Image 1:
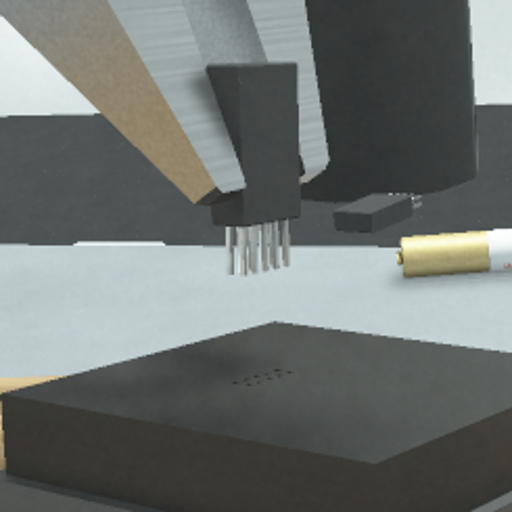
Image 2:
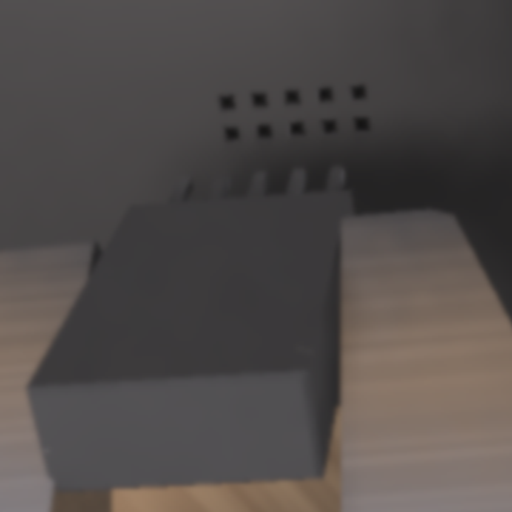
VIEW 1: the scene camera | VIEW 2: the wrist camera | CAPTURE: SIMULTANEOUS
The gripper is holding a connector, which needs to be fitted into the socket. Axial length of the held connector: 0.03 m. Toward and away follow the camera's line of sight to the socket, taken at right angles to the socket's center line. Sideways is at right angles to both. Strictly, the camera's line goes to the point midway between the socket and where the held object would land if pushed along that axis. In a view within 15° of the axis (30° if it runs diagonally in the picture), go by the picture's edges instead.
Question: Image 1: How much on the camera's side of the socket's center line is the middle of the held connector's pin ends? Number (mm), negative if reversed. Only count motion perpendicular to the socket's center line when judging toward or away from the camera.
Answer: 0.1
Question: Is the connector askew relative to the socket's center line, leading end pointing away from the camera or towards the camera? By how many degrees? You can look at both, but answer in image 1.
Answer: 0°
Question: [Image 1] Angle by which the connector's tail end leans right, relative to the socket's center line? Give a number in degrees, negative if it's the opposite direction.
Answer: 0
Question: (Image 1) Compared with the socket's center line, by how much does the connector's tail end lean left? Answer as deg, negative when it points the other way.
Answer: 0
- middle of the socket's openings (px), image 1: (262, 377)
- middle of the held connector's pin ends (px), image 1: (259, 270)
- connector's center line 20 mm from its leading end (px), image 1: (254, 134)
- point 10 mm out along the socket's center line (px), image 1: (260, 312)
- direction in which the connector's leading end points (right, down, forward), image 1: [0.01, 0.96, 0.28]
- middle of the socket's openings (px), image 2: (294, 114)
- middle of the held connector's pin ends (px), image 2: (264, 195)
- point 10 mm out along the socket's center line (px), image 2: (276, 160)
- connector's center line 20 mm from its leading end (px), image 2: (212, 337)
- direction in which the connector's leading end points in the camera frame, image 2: [0.05, -0.46, 0.89]
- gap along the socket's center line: 16.4 mm
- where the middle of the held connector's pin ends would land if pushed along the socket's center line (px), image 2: (295, 114)
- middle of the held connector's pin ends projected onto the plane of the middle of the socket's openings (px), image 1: (261, 377)
